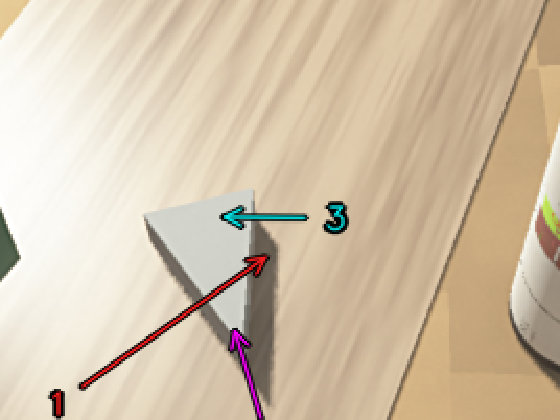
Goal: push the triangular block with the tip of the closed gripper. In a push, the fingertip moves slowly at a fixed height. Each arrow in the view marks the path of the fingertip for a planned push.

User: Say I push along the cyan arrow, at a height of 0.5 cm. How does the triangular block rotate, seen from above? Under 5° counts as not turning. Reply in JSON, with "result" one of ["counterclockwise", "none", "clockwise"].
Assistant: {"result": "counterclockwise"}
